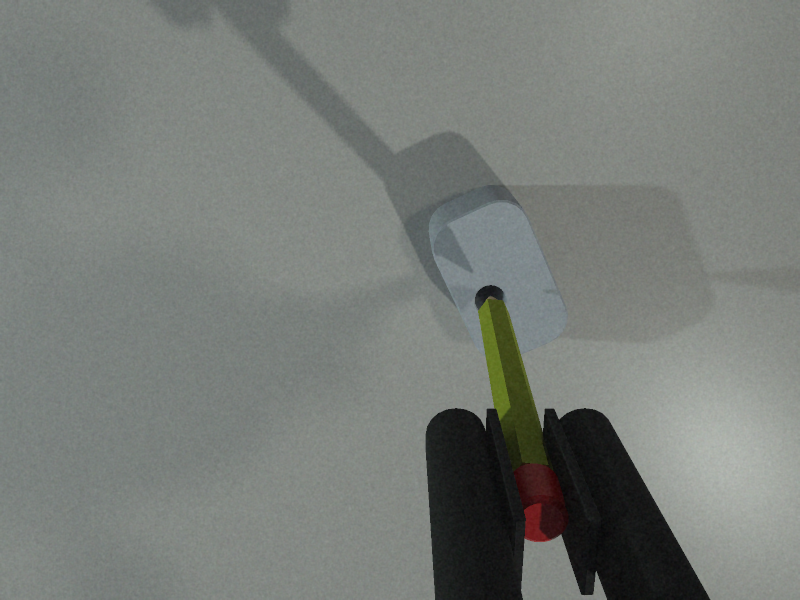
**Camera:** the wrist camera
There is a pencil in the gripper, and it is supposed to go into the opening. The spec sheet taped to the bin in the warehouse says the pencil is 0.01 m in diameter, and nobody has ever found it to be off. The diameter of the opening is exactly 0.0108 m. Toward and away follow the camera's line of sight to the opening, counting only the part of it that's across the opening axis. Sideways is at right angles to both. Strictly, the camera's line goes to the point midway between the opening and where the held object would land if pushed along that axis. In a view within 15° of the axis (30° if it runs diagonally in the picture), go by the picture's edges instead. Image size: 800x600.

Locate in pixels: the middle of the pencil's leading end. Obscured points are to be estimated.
(490, 297)
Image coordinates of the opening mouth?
(490, 300)
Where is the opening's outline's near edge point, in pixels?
(485, 286)
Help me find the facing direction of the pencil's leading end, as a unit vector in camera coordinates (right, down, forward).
[0.04, -0.33, 0.94]
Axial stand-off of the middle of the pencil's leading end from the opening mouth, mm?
9 mm
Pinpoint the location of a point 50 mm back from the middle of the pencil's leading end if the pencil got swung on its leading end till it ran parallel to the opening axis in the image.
(511, 356)
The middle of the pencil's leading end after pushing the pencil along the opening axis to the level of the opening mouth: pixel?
(487, 288)
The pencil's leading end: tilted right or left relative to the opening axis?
right
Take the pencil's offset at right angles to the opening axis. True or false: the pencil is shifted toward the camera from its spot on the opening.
True
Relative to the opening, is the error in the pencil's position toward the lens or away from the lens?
Toward the lens
